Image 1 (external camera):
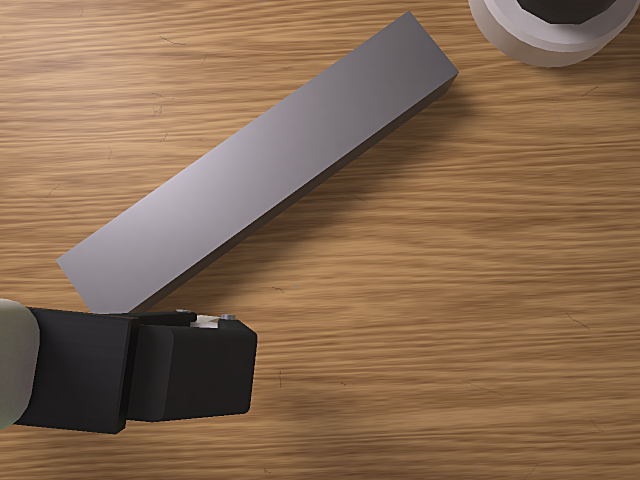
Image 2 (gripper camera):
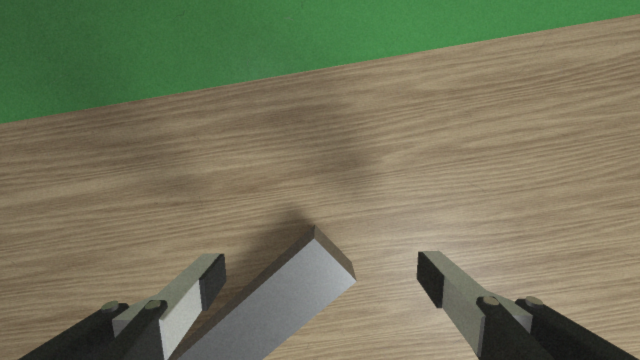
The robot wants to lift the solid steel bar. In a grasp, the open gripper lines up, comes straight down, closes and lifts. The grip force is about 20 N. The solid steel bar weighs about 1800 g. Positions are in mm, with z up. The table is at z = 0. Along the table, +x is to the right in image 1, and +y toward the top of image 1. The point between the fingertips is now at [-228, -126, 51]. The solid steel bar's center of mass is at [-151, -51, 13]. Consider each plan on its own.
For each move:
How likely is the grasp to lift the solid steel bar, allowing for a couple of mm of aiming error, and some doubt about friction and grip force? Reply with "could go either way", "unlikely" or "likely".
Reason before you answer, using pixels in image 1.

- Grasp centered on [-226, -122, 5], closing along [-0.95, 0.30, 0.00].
Open fingertips: [25, 277] and [214, 339]
Their height above the table: 5 mm
Way in: clear.
The fingers overlap it by 20 mm from their tips.
They meet a corner or a slope.
That's too steep for friction to hold.
Answer: unlikely

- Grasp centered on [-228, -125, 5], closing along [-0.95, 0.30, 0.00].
Open fingertips: [20, 283] and [209, 345]
Their height above the table: 5 mm
Way in: clear.
The fingers overlap it by 20 mm from their tips.
They meet a corner or a slope.
That's too steep for friction to hold.
Answer: unlikely
